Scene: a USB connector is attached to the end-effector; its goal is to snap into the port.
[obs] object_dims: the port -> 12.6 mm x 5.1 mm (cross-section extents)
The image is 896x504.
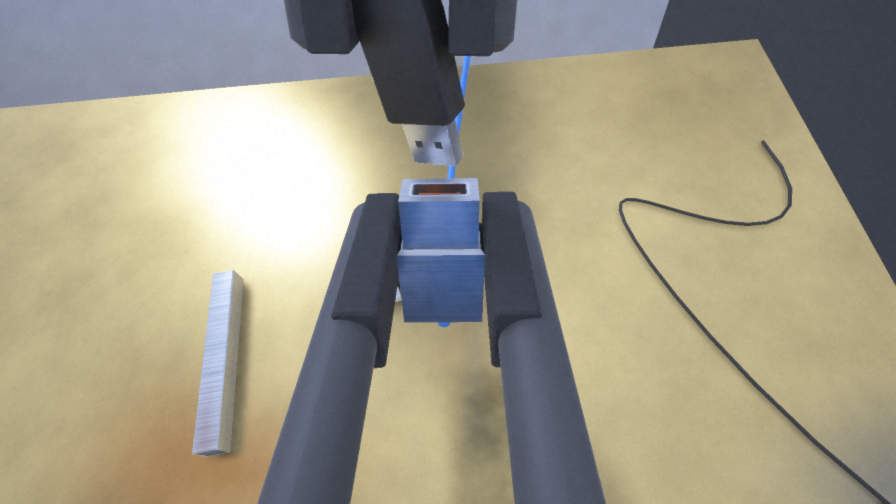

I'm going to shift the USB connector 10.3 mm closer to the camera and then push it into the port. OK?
Not yet. Tilt the USB connector's back end 12 degrees right and 6 degrees farther from the camera, pivoting on its tip. Turn it 27 degrees counterclockwise, as seen from its back end. Then make that move, and slide it straight in.
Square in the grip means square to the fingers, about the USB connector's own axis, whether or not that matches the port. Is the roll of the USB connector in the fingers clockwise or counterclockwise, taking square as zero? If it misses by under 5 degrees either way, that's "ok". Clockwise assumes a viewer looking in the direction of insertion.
clockwise
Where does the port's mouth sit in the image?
(439, 189)
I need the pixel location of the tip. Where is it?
(438, 159)
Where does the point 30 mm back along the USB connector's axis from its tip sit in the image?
(403, 33)
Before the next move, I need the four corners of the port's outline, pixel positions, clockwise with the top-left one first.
(413, 184), (466, 183), (467, 194), (411, 195)
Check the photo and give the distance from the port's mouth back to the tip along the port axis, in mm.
2.5 mm
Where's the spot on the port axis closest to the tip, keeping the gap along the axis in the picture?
(439, 179)
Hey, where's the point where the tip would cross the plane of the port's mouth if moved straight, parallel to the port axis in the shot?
(439, 168)
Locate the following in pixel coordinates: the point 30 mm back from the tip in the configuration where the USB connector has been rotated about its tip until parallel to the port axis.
(434, 25)
